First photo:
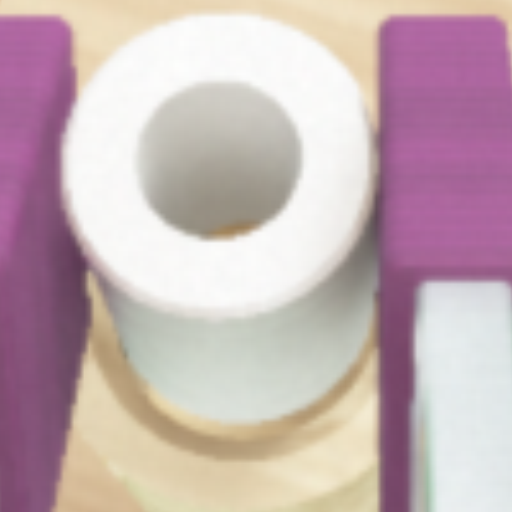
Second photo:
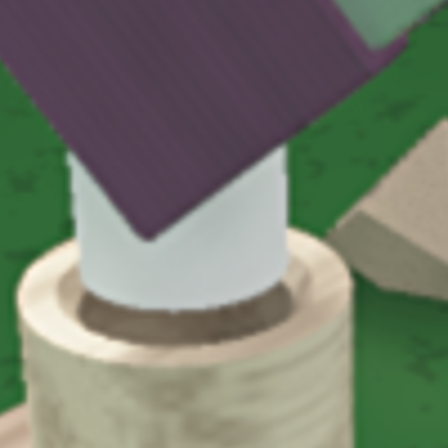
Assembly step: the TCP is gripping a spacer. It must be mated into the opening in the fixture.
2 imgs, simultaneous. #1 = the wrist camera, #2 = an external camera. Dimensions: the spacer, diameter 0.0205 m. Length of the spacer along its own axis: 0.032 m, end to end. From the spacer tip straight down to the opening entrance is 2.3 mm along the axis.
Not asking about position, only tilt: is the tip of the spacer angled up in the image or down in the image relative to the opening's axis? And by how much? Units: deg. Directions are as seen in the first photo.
1 deg down
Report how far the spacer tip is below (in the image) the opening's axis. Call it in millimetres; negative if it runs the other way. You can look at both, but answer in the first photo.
0
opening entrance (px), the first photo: (246, 296)
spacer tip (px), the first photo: (244, 290)
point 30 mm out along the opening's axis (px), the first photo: (212, 187)
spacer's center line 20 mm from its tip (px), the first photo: (229, 213)
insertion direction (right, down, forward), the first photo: [0.02, 0.42, 0.91]
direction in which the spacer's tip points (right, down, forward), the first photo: [0.00, 0.44, 0.90]
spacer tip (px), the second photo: (183, 265)
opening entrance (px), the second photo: (184, 286)
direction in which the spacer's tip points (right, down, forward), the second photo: [0.06, 0.86, 0.50]
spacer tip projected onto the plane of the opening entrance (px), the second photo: (184, 286)
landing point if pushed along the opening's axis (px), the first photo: (246, 297)
